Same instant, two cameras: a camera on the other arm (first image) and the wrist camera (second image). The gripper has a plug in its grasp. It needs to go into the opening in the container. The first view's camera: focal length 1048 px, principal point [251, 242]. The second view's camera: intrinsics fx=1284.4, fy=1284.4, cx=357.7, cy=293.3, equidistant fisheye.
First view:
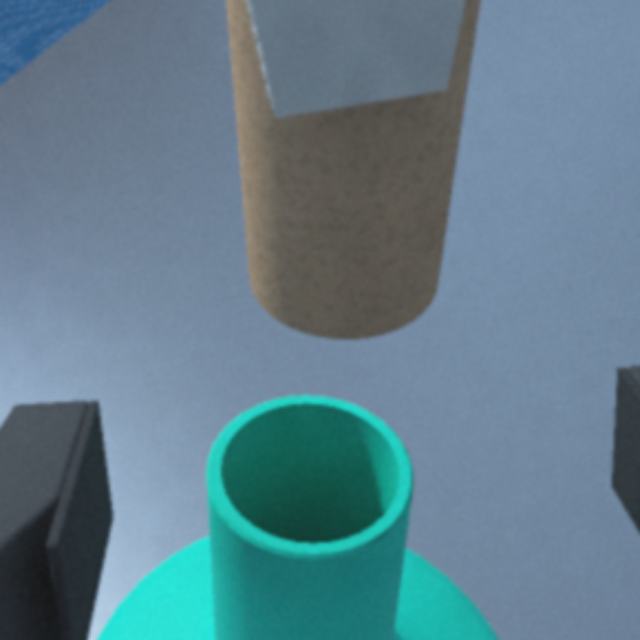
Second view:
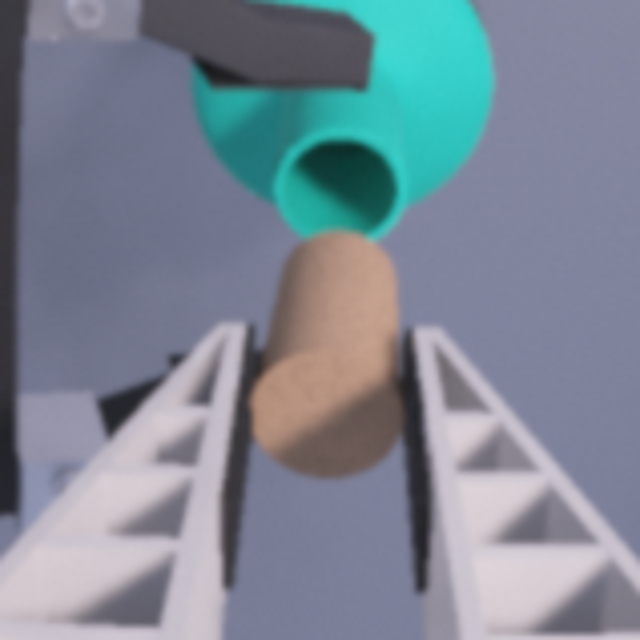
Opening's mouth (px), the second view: [340, 190]
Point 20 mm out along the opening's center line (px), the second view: [339, 244]
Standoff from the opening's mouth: 29 mm

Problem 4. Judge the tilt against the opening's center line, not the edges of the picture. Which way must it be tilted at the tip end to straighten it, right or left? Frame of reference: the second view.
left
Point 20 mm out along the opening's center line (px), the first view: [315, 339]
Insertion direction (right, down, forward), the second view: [-0.01, -0.50, 0.86]
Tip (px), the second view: [338, 283]

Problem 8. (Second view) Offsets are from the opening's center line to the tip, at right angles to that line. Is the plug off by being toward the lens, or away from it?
Away from the lens, 2 mm.

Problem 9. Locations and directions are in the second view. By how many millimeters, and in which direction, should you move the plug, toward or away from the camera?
2 mm toward the camera

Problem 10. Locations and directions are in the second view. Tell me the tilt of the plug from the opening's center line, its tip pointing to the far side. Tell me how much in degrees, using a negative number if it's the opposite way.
2

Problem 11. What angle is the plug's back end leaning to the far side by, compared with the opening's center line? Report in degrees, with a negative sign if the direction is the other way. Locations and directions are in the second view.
-2
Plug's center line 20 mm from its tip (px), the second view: [332, 348]
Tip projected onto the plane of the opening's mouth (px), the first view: [331, 467]
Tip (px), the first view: [343, 272]
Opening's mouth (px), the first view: [309, 468]
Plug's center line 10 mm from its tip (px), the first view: [346, 190]
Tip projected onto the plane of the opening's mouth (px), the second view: [339, 203]

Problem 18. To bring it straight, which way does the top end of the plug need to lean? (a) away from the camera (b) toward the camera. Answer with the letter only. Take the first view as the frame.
a

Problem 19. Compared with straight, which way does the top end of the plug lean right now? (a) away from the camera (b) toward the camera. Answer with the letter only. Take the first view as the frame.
b

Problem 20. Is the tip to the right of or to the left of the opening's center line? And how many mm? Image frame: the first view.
Right, 2 mm

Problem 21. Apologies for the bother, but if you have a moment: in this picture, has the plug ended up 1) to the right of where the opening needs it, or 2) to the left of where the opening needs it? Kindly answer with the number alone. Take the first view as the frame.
1
